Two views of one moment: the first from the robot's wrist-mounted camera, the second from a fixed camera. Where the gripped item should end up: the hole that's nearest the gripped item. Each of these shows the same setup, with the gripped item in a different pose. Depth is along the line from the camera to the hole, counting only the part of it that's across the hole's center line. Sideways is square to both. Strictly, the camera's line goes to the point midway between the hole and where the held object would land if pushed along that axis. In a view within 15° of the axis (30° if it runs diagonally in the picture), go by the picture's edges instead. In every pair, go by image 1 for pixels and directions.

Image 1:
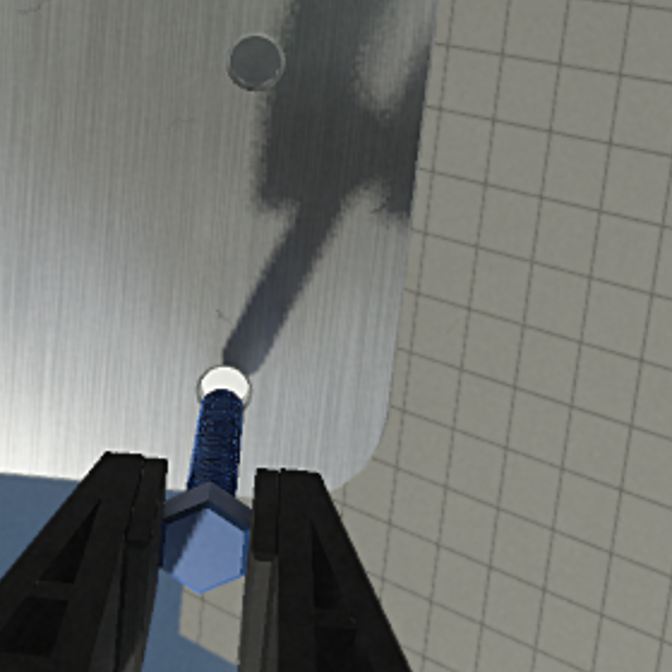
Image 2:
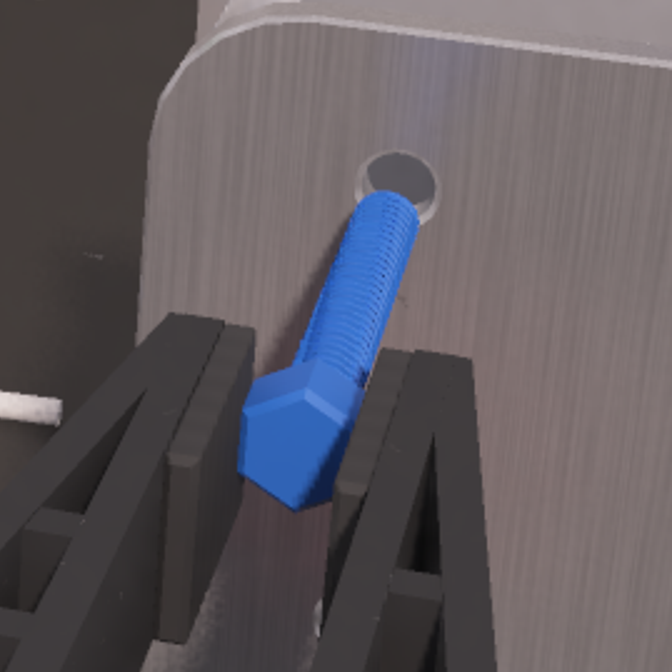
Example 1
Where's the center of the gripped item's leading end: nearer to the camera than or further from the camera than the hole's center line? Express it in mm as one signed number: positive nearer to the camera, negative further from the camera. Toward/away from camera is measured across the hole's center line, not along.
0.0
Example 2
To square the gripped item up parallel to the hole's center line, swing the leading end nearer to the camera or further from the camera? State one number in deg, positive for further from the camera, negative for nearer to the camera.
0
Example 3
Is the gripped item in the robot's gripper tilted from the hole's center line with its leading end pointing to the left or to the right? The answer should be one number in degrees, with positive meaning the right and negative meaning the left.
0
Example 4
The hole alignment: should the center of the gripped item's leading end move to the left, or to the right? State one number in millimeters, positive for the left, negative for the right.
0.0
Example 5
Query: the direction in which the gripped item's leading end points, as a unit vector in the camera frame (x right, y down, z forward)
[0.04, -0.22, 0.97]

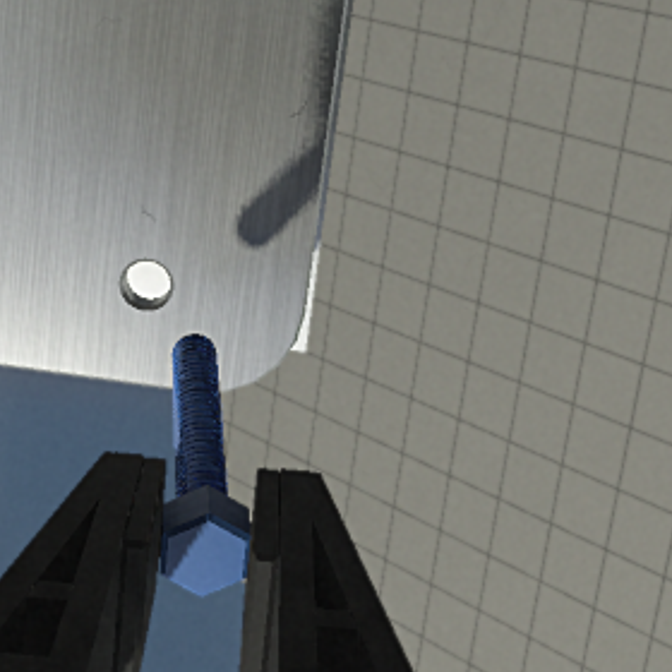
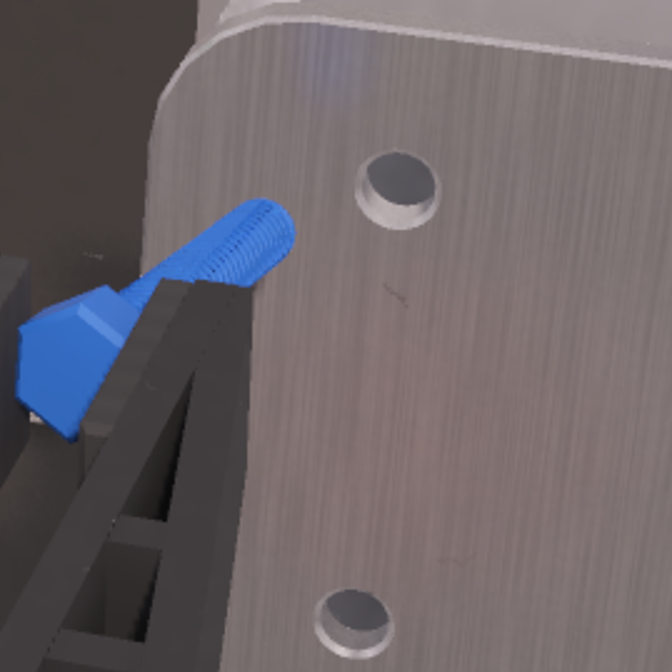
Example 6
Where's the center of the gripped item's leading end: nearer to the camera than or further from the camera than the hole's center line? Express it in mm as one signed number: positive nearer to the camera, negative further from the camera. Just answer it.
-0.2
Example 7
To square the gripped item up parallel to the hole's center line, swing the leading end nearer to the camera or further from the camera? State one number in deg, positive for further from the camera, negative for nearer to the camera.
6
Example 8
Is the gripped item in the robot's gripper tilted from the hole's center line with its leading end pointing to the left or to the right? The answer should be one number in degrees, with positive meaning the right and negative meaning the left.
-10
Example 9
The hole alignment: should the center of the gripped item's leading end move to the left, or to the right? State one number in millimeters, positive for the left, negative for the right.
7.8
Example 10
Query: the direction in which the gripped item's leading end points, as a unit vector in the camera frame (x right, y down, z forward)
[-0.05, -0.41, 0.91]

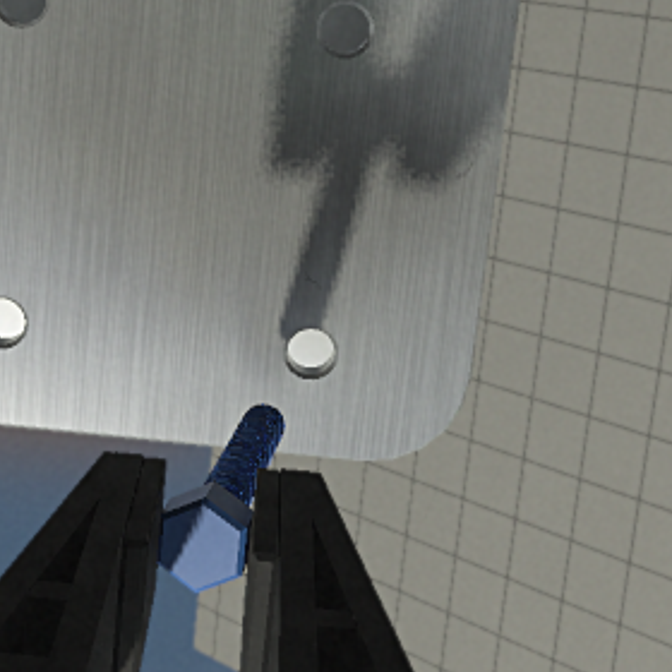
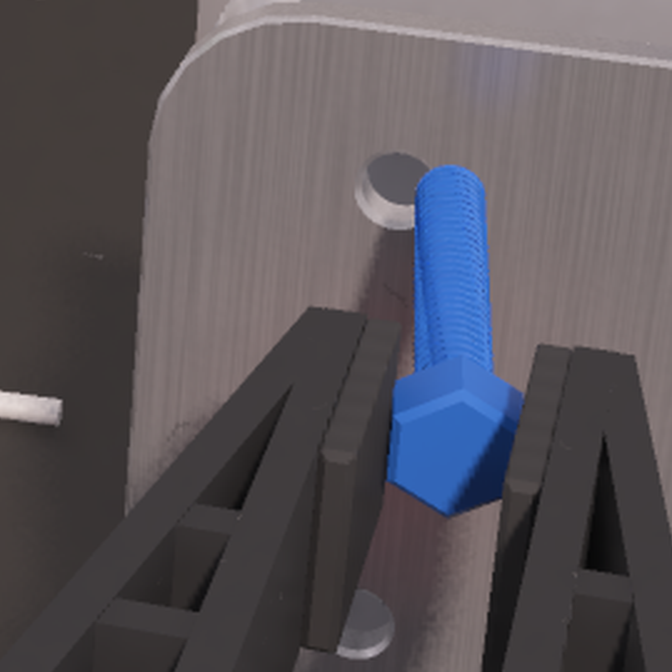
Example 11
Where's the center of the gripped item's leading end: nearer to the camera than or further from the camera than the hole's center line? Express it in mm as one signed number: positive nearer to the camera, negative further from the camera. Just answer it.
-4.8
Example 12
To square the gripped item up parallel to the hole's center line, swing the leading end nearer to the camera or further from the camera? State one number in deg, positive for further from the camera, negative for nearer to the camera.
-2
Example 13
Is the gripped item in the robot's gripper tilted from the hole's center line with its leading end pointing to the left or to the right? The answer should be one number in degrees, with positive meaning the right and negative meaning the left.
8
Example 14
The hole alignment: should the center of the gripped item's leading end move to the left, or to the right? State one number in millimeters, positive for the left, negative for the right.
-5.4
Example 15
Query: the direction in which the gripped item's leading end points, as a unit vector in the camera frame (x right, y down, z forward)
[0.17, -0.17, 0.97]

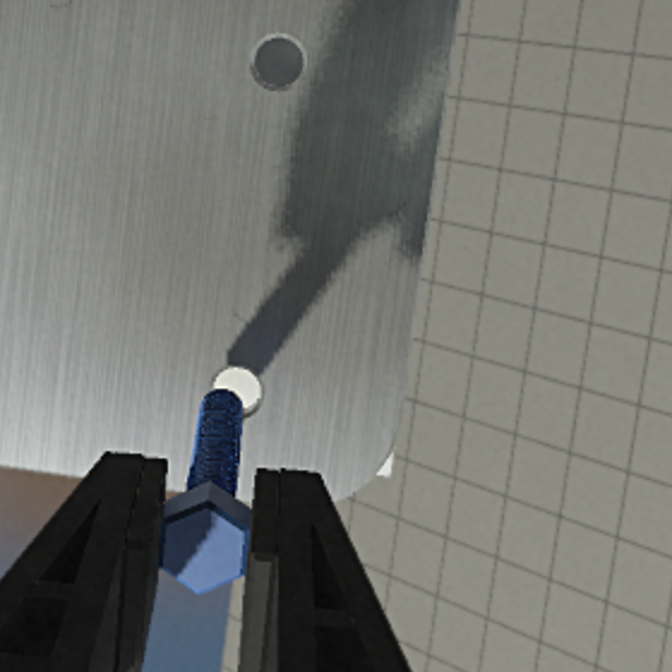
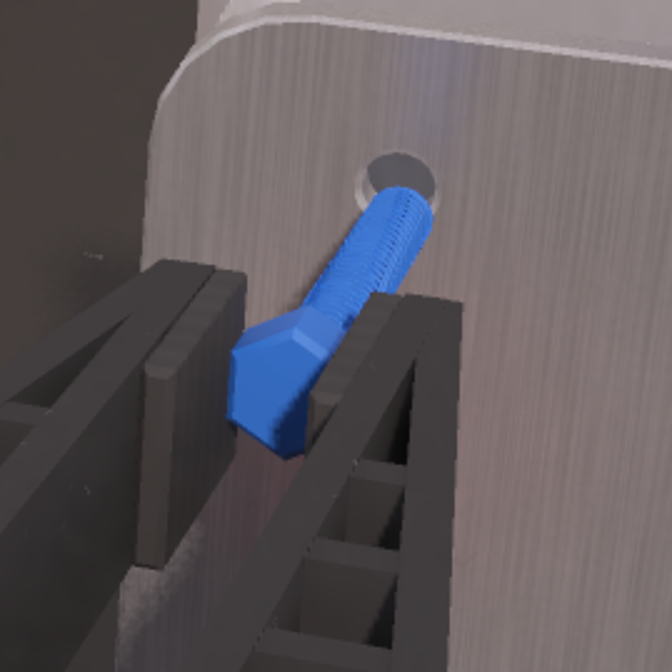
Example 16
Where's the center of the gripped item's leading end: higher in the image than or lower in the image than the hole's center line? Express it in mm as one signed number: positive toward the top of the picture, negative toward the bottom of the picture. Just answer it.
-0.4
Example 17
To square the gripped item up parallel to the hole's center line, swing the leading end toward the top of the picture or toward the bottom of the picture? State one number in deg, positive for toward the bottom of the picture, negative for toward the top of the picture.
6
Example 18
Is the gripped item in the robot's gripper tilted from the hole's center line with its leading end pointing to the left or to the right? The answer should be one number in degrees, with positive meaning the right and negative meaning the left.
-2
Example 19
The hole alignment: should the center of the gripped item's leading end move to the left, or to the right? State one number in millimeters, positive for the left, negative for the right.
-1.1
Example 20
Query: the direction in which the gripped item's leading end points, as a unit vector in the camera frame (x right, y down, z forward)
[0.04, -0.22, 0.97]

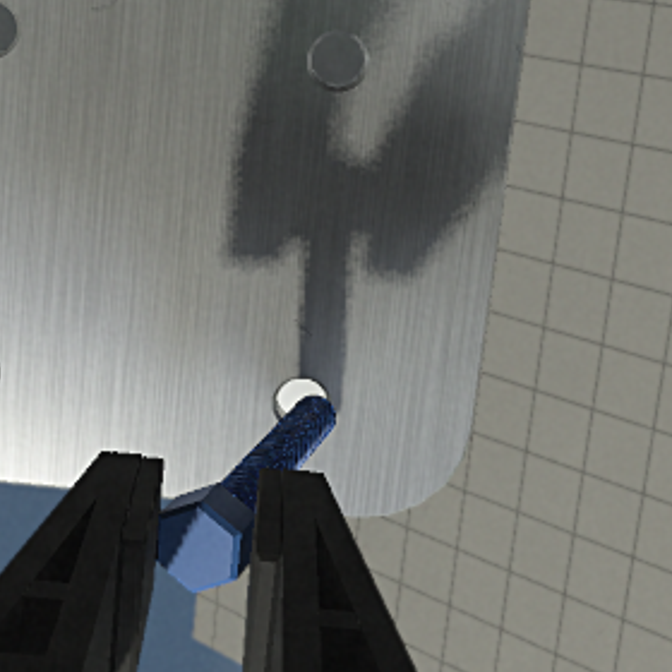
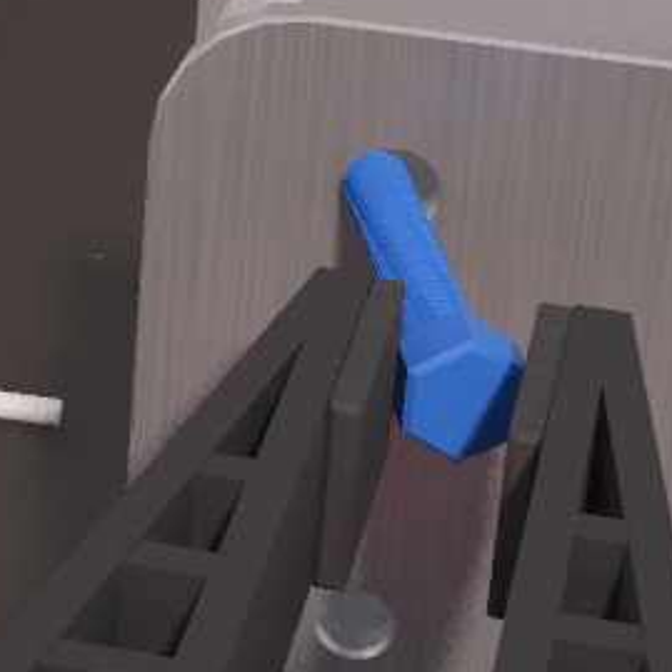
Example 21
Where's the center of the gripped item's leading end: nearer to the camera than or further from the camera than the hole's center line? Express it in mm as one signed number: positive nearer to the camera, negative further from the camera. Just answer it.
-1.0
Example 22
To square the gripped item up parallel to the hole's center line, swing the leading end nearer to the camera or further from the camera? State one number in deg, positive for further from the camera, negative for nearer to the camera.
-1
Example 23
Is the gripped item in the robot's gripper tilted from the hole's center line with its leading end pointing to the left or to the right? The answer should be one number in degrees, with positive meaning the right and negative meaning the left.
17
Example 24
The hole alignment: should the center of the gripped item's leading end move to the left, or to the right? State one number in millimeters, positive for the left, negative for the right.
1.5
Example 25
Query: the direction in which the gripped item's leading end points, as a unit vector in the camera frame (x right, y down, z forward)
[0.33, -0.21, 0.92]
